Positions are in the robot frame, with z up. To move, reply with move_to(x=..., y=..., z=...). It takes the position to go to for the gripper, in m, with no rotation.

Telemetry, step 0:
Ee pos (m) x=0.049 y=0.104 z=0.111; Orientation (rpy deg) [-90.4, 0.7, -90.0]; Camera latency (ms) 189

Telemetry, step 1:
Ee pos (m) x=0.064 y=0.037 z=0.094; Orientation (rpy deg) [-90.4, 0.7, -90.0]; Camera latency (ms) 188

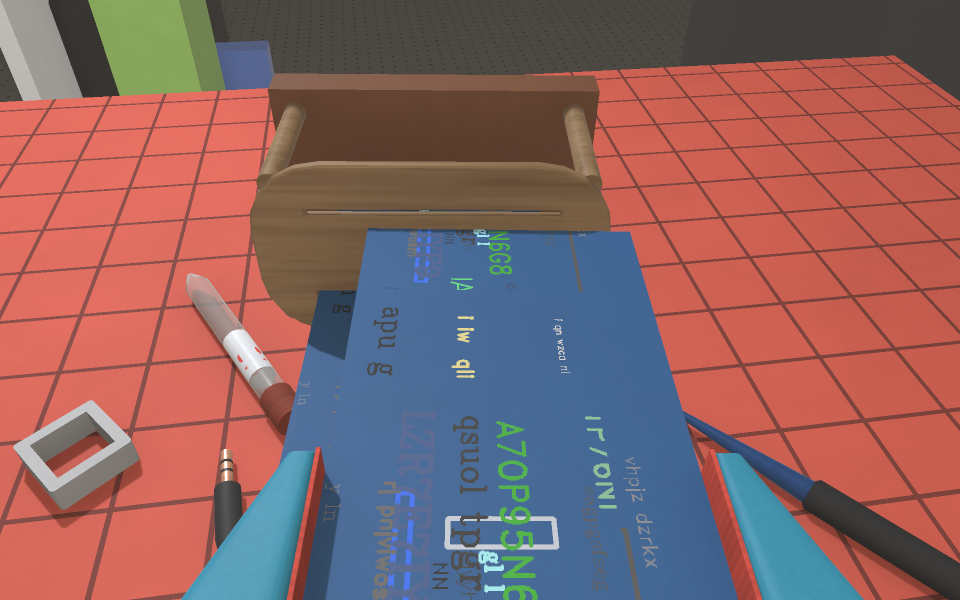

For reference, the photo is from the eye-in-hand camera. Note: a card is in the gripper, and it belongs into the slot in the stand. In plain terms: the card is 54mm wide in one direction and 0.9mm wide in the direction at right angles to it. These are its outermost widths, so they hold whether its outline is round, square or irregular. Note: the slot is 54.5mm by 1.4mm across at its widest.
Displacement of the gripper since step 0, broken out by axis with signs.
x=0.015 y=-0.067 z=-0.017
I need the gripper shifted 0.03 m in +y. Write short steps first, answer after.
Now at x=0.064 y=0.037 z=0.094
Move by x=0.000 y=0.030 z=0.000
x: 0.064 + 0.000 = 0.064
y: 0.037 + 0.030 = 0.067
z: 0.094 + 0.000 = 0.094
Answer: move_to(x=0.064, y=0.067, z=0.094)
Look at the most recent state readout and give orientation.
[-90.4, 0.7, -90.0]
